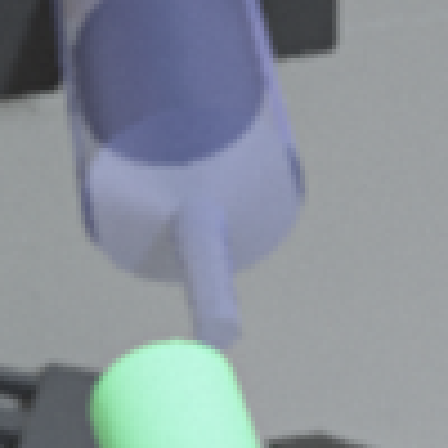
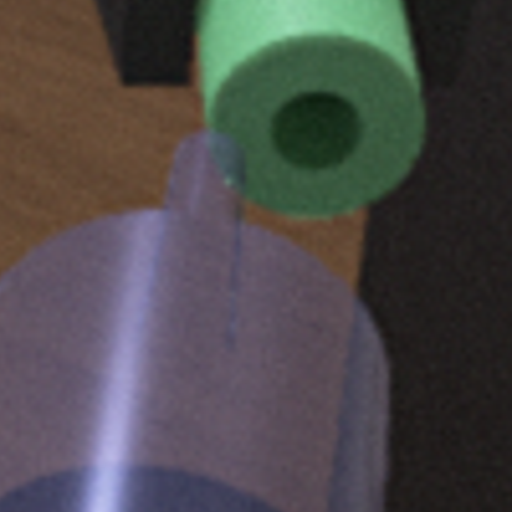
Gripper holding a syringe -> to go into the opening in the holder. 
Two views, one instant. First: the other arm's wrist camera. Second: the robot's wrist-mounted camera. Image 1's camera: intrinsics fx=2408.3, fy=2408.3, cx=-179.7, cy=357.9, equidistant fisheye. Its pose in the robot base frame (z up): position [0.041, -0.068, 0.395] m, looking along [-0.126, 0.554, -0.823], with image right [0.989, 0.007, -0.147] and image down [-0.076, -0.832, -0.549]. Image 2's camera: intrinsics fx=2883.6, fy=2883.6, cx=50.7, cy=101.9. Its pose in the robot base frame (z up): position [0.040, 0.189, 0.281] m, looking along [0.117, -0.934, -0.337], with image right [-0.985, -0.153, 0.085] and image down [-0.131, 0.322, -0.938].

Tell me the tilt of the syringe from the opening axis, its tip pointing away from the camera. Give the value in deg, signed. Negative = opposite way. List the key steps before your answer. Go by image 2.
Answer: Tip at (210, 160)
20 mm back along its center line: (176, 398)
If it were straight, that would be at (230, 384)
The difference has a component of 10.3 px further from the camera
At about 16.91 px/mm, that's 10.3 / 16.91 = 0.6 mm
Its rear end leans asin(0.6 / 20) = 2° that way, so its tip points nearer to the camera
=> -2
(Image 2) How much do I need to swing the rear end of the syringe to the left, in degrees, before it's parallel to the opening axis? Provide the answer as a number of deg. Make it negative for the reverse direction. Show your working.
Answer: Tip at (210, 160)
20 mm back along its center line: (176, 398)
If it were straight, that would be at (230, 384)
The difference has a component of 56.2 px to the left
At about 21.01 px/mm, that's 56.2 / 21.01 = 2.7 mm
Its rear end leans asin(2.7 / 20) = 8° that way, so its tip points to the right
=> -8
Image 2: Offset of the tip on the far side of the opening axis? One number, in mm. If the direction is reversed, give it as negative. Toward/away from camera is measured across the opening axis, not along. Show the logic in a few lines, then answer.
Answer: Image 2: tip at (210, 160), opening at (316, 130)
Image 1: tip at (218, 334), opening at (160, 393)
Let g be the gap along the axis, d the offset away from image 2's camera, and s the offset to the right in image 2
s ≈ -5.8 mm
In image 2 it looks 0.7 mm out along the axis: 0.53 g + 0.85 d + 0.03 s = 0.7
In image 1 it looks 3.2 mm out along the axis: 0.73 g - 0.64 d + 0.25 s = 3.2
Solving: g = 4.7 mm, d = -1.9 mm
=> -1.9
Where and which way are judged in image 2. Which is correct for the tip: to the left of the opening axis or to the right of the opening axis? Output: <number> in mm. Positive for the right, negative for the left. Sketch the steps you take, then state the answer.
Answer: Tip at (210, 160), opening at (316, 130)
Gap along the axis ≈ 4.7 mm
Pushed straight in, it lands at (206, 114)
Its miss has a component of 106.7 px to the left
Scale that way ≈ 18.25 px/mm
Offset = 106.7 / 18.25 = 5.8 mm
=> -5.8
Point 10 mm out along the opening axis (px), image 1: (133, 312)
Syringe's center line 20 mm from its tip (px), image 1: (190, 188)
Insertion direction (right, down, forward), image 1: [0.13, 0.68, -0.72]
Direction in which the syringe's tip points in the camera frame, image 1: [0.00, 0.66, -0.75]
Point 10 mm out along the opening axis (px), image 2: (331, 231)
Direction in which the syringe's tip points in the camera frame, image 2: [0.13, -0.55, 0.82]
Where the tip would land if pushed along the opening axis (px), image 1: (232, 373)
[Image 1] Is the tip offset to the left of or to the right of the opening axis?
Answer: Right
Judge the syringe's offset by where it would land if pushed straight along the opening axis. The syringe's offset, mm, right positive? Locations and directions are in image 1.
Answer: 6.1 mm
